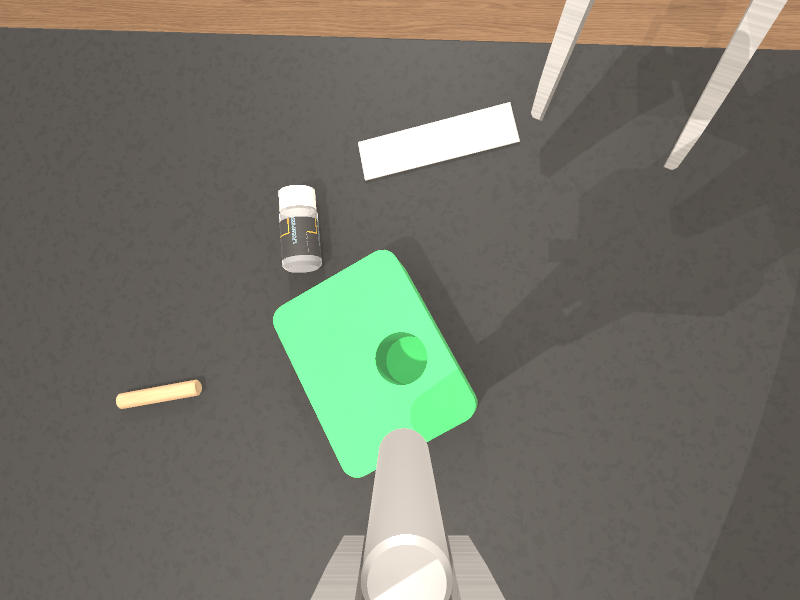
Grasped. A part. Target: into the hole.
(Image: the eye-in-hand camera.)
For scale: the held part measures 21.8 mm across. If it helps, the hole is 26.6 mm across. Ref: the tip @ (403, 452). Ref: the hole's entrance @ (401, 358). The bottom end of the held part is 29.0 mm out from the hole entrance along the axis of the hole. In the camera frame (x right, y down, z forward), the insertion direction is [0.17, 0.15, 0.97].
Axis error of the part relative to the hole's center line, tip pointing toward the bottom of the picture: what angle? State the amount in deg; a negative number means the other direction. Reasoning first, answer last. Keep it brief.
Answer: Tip at (403, 452)
50 mm back along its center line: (404, 493)
If it were straight, that would be at (379, 470)
The difference has a component of 22.7 px toward the bottom of the picture
At about 3.03 px/mm, that's 22.7 / 3.03 = 7.5 mm
Its rear end leans asin(7.5 / 50) = 9° that way, so its tip points toward the top of the picture
=> -9
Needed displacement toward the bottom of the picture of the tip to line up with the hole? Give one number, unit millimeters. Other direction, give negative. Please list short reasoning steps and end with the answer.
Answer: Tip at (403, 452), hole at (401, 358)
Gap along the axis ≈ 29.0 mm
Pushed straight in, it lands at (413, 444)
Its miss has a component of 86.2 px toward the bottom of the picture
Scale that way ≈ 2.06 px/mm
Offset = 86.2 / 2.06 = 41.8 mm
=> -41.8
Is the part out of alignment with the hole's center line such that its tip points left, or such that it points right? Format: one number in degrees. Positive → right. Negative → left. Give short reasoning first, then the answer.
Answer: Tip at (403, 452)
50 mm back along its center line: (404, 493)
If it were straight, that would be at (379, 470)
The difference has a component of 24.6 px right
At about 2.86 px/mm, that's 24.6 / 2.86 = 8.6 mm
Its rear end leans asin(8.6 / 50) = 10° that way, so its tip points left
=> -10
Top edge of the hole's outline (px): (401, 331)
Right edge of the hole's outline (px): (427, 358)
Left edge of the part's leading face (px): (382, 452)
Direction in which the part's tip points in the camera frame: [0.00, 0.00, 1.00]
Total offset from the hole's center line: 42.4 mm
